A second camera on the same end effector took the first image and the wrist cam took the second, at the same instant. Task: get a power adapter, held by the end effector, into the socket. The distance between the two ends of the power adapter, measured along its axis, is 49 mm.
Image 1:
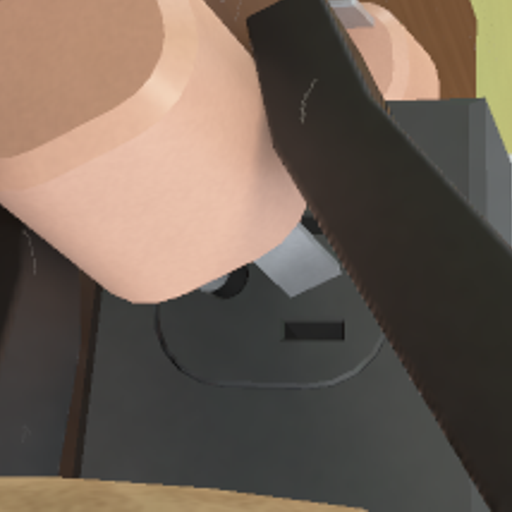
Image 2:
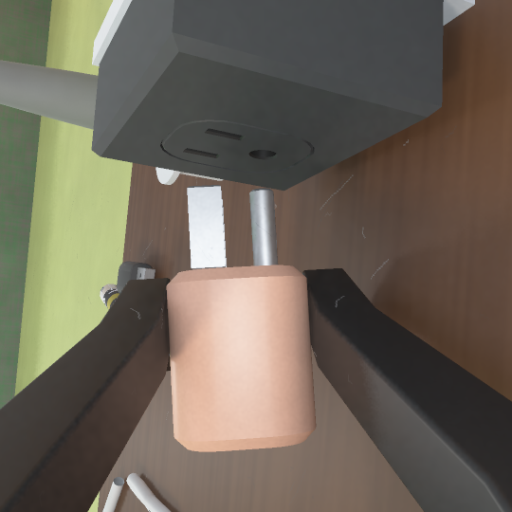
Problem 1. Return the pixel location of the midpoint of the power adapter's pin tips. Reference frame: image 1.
x=257, y=250
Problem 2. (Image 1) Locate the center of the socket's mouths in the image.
x=272, y=274
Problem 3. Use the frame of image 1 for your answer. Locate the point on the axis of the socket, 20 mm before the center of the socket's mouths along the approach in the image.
x=223, y=209
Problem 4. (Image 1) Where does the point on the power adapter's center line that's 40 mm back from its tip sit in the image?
x=96, y=94
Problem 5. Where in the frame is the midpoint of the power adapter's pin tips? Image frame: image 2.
x=231, y=191
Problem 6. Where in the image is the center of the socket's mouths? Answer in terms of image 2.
x=237, y=149
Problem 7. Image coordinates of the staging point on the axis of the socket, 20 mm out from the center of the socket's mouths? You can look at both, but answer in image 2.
x=231, y=247
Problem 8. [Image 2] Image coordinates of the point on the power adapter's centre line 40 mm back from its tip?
x=243, y=395
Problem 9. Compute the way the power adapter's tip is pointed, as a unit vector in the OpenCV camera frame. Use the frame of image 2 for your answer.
[-0.06, -1.00, 0.07]
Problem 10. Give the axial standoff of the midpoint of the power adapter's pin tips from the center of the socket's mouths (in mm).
9.0 mm
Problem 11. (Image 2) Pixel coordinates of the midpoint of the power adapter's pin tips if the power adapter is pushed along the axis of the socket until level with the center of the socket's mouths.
x=234, y=147
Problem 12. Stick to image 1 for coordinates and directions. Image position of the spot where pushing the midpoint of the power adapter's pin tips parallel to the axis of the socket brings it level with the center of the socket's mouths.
x=278, y=279
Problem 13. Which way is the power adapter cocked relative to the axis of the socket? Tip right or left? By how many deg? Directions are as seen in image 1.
right, 7 degrees
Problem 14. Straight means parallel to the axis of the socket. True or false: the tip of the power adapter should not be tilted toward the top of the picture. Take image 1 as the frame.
False
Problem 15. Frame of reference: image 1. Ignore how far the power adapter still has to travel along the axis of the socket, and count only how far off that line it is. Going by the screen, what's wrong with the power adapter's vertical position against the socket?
It's low
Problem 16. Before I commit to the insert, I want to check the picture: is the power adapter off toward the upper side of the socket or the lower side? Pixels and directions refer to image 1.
It's off toward the lower side in the picture.
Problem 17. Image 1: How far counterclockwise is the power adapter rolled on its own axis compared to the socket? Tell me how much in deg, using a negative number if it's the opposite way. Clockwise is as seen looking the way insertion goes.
+23
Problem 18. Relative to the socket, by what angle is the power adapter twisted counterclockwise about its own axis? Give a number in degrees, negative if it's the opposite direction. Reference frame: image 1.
+23
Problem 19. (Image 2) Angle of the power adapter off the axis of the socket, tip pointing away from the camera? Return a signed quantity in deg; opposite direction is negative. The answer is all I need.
-4
